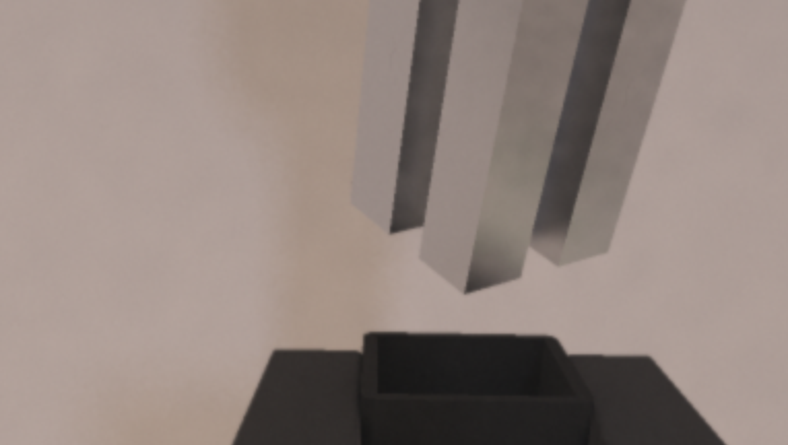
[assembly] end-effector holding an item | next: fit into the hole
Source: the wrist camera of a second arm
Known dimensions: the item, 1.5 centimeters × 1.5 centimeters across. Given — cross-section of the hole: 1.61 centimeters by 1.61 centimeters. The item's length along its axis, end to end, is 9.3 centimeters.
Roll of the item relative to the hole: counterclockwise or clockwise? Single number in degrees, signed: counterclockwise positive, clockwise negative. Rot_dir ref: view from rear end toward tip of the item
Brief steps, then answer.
Across its tip, its midline runs from [403, 246] to [545, 210]
Matched to the hole, that would run from [386, 217] to [569, 237]
So it's rolled about 36° counterclockwise
=> 36
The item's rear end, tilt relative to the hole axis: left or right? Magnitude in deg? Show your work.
Tip at [478, 227]
10 mm back along its center line: [502, 104]
If it were straight, that would be at [486, 94]
The difference has a component of 16.5 px right
At about 13.4 px/mm, that's 16.5 / 13.4 = 1.2 mm
Its rear end leans asin(1.2 / 10) = 7° that way, so its tip points left
=> Right, 7°
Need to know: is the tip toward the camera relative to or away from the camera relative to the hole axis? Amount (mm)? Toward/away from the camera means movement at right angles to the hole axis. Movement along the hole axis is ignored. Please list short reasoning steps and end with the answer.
Tip at [478, 227], hole at [468, 363]
Gap along the axis ≈ 12.1 mm
Pushed straight in, it lands at [469, 369]
Its miss has a component of 6.3 px toward the camera
Scale that way ≈ 3.61 px/mm
Offset = 6.3 / 3.61 = 1.7 mm
=> Toward, 1.7 mm
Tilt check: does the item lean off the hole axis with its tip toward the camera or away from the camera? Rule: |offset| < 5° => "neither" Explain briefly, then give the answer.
If it were straight, the item would be seen about 80° from end-on
It's seen about 63° from end-on
Its rear end leans 80 - 63 = 17° toward the camera, so its tip points away from the camera
=> Away
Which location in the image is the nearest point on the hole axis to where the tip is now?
[477, 223]
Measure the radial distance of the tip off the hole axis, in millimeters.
1.7 mm
